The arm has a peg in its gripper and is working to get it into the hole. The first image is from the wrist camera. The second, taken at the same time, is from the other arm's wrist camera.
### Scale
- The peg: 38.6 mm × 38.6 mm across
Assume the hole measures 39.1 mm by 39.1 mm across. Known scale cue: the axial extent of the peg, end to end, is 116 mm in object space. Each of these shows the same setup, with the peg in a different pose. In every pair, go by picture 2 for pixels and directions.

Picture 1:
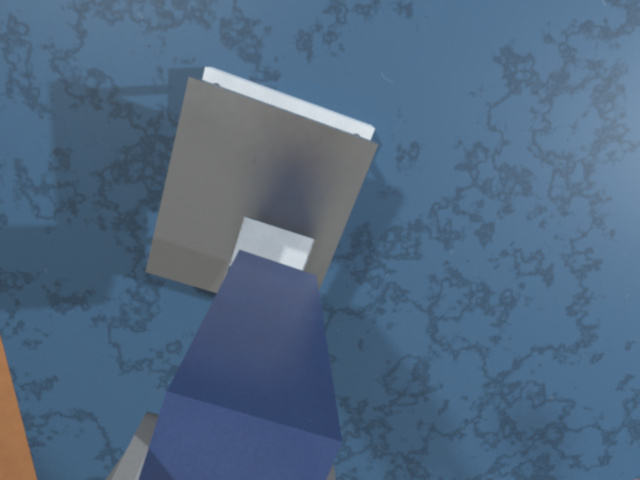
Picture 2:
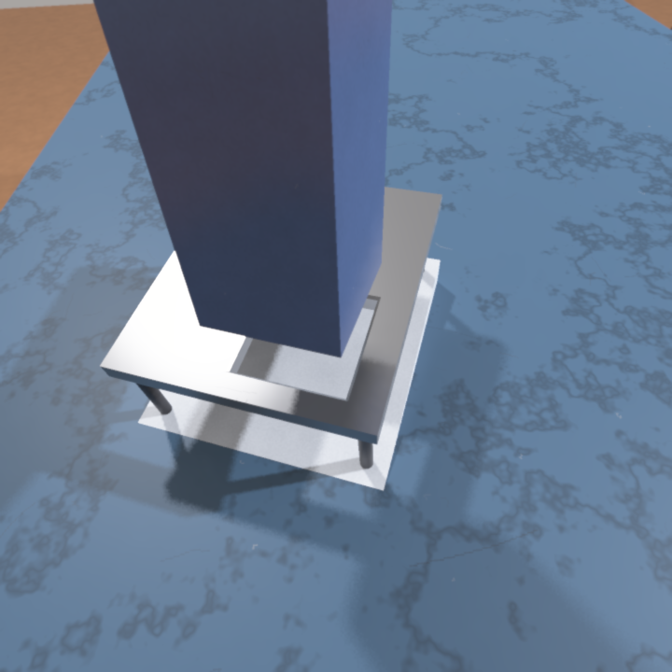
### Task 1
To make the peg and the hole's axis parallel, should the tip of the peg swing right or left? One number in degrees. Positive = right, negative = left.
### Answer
4
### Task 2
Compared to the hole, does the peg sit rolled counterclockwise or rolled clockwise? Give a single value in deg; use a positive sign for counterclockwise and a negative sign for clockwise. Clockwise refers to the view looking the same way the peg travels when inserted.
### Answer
-1
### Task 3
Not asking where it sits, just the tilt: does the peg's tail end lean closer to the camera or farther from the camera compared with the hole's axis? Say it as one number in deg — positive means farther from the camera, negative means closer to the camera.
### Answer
9
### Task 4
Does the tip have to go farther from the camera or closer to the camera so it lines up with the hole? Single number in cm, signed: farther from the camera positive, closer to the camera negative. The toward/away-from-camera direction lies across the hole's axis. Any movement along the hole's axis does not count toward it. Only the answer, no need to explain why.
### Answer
0.7
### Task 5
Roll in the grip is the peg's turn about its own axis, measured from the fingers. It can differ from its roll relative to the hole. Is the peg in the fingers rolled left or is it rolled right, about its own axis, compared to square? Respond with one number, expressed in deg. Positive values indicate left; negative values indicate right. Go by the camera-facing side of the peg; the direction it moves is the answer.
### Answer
0
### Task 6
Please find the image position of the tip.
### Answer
(295, 293)

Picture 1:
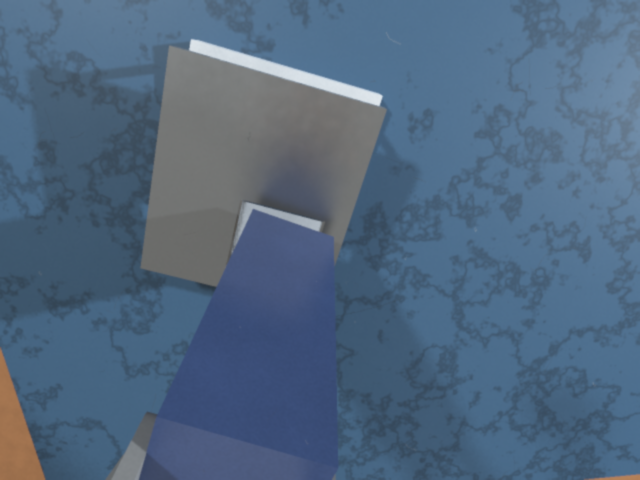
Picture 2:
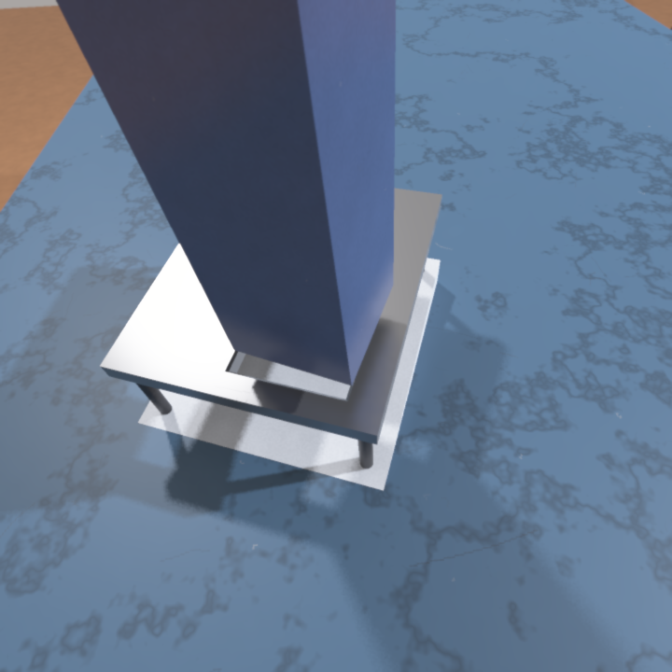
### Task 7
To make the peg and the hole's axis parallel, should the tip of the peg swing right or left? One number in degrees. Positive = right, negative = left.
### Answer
-1
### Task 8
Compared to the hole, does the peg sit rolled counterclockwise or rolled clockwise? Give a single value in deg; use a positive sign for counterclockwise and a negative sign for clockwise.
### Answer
-5
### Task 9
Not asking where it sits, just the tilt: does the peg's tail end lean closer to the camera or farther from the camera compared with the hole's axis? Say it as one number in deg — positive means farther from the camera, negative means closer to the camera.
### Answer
-1
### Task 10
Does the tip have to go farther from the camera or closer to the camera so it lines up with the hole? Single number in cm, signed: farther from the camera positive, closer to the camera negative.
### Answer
0.1
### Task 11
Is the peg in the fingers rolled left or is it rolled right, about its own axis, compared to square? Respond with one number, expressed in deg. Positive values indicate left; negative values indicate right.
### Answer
0
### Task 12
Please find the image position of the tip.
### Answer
(315, 316)

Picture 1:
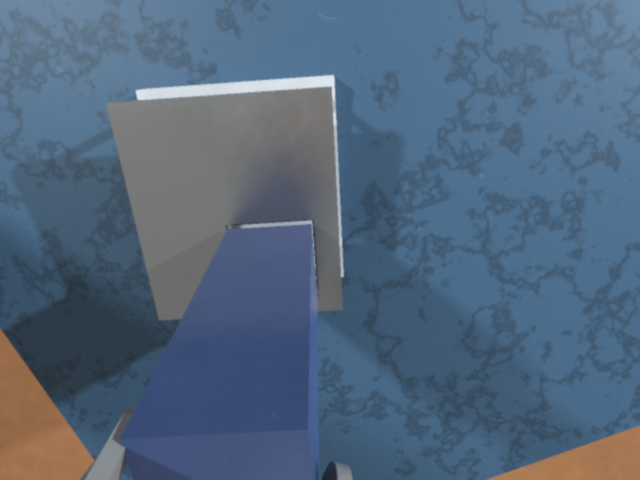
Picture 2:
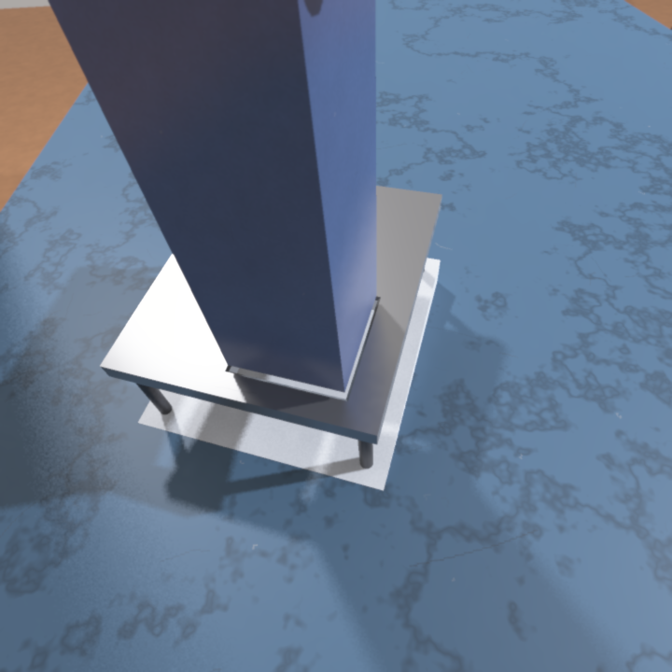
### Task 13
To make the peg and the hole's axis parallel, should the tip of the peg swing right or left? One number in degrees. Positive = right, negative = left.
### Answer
0
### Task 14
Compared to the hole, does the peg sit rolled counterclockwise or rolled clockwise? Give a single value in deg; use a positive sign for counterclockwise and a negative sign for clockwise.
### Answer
0
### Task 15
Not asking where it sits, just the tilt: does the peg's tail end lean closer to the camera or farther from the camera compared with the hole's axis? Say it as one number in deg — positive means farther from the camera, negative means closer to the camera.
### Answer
0
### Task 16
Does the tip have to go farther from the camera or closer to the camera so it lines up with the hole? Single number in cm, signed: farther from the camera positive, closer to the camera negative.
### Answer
0.0
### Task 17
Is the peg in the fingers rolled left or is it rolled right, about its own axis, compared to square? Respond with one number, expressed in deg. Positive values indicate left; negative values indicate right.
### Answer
-24
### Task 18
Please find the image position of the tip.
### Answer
(304, 328)

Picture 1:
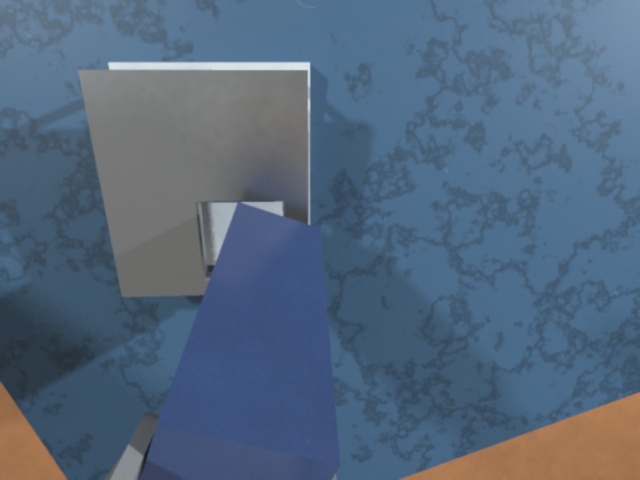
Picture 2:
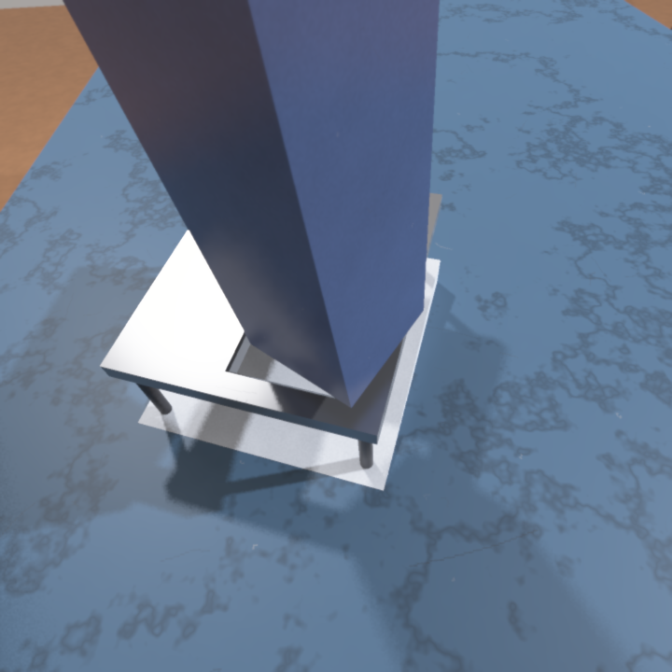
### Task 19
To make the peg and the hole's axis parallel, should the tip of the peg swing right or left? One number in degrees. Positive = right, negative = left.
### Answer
-3
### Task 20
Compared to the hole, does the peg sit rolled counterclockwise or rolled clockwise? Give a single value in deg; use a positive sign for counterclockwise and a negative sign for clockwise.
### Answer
-20
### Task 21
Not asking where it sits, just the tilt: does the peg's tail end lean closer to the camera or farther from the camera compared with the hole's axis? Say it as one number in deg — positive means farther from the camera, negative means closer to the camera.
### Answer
-3
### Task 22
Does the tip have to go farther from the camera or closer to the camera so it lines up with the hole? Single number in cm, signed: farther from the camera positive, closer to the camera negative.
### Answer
0.6
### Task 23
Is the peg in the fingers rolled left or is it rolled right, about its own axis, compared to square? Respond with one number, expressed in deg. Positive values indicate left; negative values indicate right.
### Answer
0
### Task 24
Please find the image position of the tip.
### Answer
(336, 327)
